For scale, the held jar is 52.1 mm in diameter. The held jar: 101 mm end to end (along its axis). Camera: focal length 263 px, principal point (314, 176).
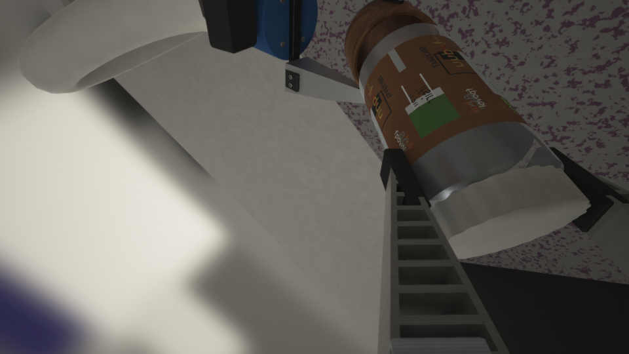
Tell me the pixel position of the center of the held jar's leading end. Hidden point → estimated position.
(402, 69)

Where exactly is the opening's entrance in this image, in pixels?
(395, 60)

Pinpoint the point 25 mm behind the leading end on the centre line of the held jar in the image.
(419, 97)

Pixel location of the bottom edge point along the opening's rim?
(388, 96)

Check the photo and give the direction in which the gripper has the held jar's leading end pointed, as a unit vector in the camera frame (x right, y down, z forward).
[-0.17, -0.81, 0.56]

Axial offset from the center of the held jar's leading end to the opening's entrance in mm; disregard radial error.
35.0 mm

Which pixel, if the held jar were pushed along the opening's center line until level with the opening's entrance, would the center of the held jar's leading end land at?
(386, 48)

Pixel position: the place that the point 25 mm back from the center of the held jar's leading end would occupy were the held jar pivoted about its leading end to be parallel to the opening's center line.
(417, 89)

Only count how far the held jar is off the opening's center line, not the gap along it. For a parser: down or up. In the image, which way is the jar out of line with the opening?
up

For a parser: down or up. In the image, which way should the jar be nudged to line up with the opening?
down

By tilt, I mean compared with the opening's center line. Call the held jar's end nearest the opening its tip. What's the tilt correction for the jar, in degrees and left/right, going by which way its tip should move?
6° right

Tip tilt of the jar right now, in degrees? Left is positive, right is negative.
+6°

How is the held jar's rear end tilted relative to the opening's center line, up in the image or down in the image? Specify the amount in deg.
11 degrees down

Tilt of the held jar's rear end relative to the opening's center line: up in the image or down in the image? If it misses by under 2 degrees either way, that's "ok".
Down

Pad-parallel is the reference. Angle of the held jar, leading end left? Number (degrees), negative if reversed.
9

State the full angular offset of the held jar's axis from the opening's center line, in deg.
13
